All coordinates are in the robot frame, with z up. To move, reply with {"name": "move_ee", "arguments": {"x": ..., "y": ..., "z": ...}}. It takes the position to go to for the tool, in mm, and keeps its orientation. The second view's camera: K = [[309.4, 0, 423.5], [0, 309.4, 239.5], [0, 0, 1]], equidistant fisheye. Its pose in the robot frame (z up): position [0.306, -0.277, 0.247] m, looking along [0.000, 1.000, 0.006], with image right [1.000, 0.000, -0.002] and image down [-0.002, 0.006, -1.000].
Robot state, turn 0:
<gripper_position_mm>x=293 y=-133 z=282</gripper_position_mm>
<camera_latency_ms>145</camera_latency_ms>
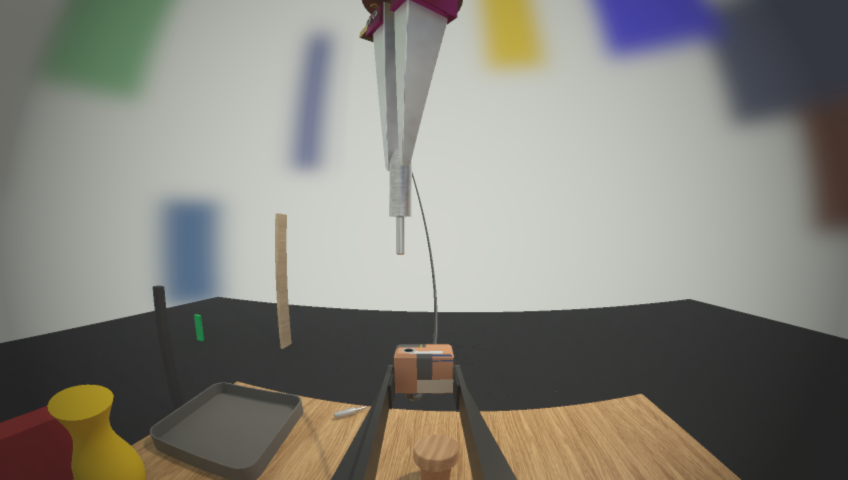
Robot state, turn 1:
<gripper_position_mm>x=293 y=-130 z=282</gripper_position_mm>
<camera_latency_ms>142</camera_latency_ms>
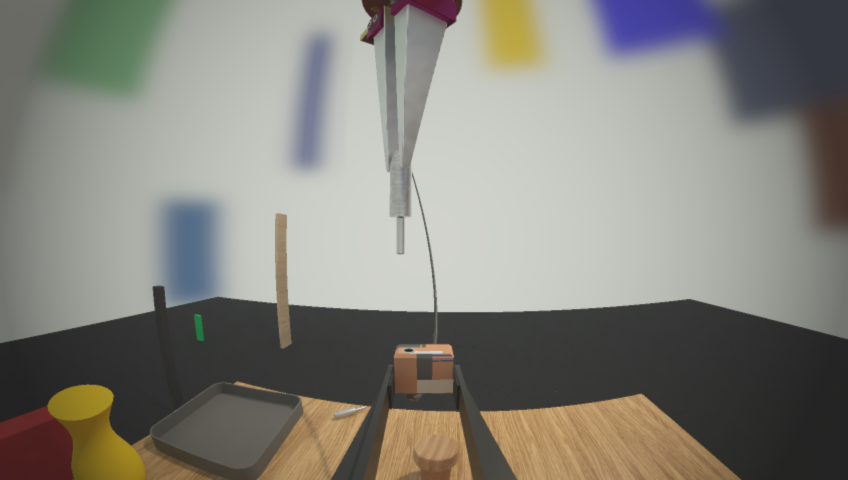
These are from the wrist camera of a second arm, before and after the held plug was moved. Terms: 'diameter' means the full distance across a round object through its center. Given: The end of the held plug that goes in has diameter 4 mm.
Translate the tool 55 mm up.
{"name": "move_ee", "arguments": {"x": 293, "y": -130, "z": 337}}

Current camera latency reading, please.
142 ms
